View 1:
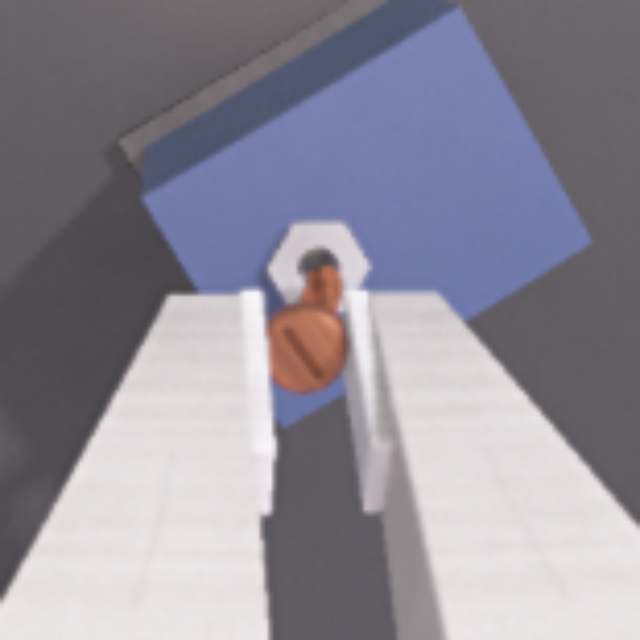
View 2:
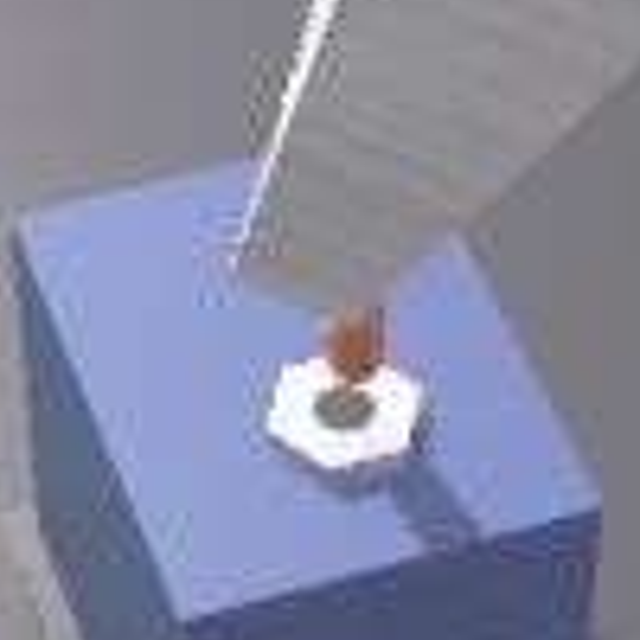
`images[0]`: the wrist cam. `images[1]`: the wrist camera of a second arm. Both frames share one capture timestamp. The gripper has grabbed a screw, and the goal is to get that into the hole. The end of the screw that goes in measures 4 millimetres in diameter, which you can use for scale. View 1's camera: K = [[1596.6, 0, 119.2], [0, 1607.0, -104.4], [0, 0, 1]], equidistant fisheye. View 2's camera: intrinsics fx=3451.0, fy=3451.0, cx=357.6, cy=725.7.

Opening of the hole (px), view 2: (344, 408)

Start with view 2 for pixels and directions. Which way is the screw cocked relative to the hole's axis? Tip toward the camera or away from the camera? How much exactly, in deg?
Hard to tell from this view: somewhere between 2° away and 33° away. I'd look again from closer, or from another side.
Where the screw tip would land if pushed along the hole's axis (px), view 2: (354, 407)
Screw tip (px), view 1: (325, 284)
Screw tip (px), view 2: (355, 360)
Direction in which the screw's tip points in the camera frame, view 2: [0.03, 0.45, 0.89]
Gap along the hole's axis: 4.6 mm

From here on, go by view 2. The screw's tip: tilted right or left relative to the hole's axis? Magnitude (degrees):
Hard to tell from this view: somewhere between 19° left and 12° right. I'd look again from closer, or from another side.
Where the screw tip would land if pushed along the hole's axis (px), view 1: (320, 274)
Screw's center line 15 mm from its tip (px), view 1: (313, 321)
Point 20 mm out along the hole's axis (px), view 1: (340, 318)

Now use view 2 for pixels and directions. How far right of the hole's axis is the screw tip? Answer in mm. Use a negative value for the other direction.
0.6
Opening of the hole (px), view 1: (318, 268)
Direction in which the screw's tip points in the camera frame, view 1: [0.20, 0.01, 0.98]
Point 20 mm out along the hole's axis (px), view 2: (348, 192)

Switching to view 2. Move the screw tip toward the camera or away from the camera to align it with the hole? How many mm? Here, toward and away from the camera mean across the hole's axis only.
0.1 mm toward

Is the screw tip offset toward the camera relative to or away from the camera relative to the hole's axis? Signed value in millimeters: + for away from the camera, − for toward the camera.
0.1
